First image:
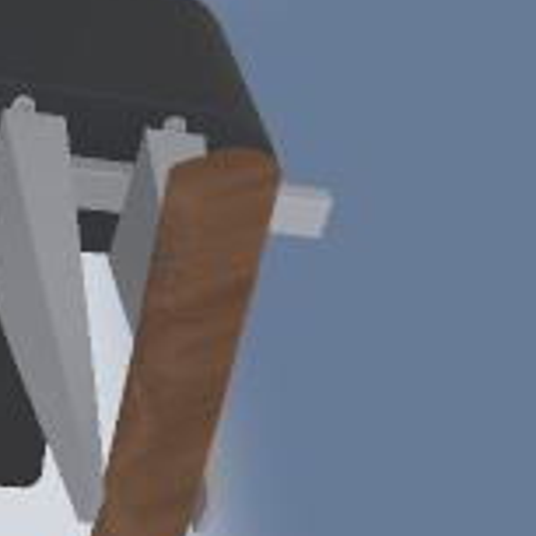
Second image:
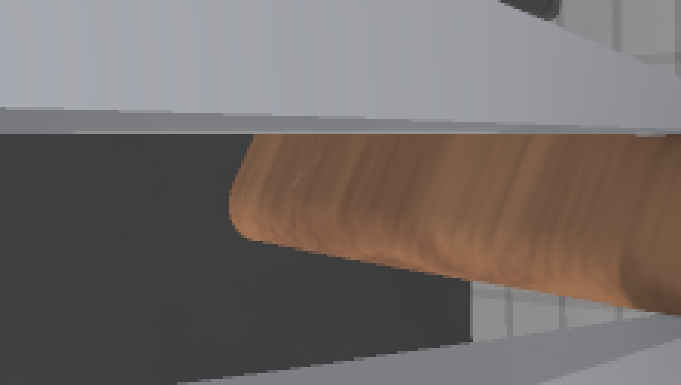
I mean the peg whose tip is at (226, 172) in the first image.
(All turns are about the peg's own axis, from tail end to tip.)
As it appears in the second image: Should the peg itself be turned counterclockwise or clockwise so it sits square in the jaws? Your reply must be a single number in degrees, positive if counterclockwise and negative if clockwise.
28
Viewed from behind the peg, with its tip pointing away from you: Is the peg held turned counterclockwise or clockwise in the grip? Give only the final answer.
Clockwise
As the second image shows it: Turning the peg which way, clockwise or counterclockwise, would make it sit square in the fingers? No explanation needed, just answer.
Counterclockwise
